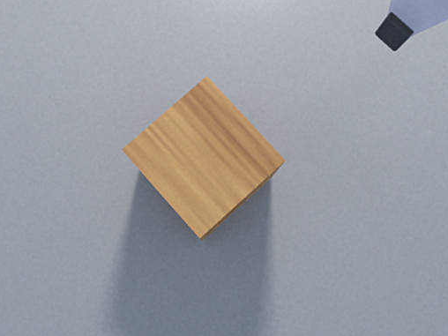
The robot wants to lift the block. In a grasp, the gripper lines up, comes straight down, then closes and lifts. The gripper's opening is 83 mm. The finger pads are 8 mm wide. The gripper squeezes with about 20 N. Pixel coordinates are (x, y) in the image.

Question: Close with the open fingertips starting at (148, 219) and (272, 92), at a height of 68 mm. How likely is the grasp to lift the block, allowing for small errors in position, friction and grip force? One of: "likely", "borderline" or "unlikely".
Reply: likely
